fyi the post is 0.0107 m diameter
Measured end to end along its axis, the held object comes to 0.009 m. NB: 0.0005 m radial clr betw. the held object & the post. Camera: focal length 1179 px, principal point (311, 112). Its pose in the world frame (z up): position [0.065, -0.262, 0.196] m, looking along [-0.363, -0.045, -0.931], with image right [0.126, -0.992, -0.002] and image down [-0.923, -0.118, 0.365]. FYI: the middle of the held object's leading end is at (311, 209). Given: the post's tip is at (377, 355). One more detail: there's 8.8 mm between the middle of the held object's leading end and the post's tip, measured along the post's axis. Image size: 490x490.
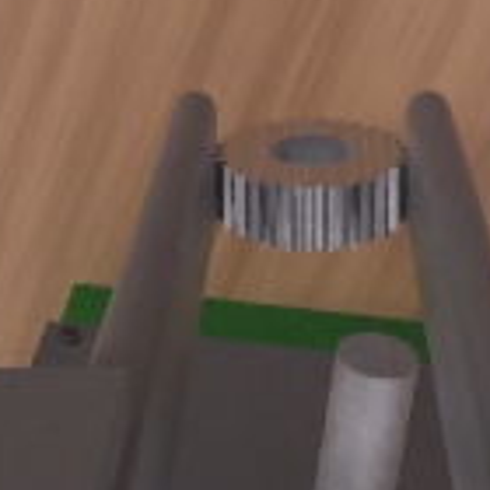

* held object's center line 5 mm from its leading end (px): (311, 177)
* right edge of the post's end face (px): (418, 362)
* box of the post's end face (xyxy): [337, 332, 418, 379]
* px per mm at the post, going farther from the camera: 4.2
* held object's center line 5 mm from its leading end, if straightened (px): (316, 178)
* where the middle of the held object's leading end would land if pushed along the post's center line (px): (304, 263)

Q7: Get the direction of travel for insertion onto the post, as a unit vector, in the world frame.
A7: [-1.00, 0.00, 0.00]

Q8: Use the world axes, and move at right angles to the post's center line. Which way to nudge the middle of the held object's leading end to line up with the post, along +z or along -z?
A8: +z

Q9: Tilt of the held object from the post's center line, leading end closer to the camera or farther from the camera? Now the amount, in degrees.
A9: closer, 1°

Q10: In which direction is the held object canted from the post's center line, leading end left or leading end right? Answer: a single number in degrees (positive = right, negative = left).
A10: +7

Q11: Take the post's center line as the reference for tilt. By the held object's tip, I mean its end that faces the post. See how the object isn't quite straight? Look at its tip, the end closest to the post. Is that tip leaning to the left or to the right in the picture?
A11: Right

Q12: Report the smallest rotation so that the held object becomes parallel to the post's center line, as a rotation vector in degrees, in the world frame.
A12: [0, -1, -7]

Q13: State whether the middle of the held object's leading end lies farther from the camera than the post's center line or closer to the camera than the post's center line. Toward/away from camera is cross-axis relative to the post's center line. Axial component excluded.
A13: farther

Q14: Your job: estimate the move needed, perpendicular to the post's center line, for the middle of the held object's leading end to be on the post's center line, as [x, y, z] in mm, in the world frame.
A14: [0.0, -9.8, 22.5]
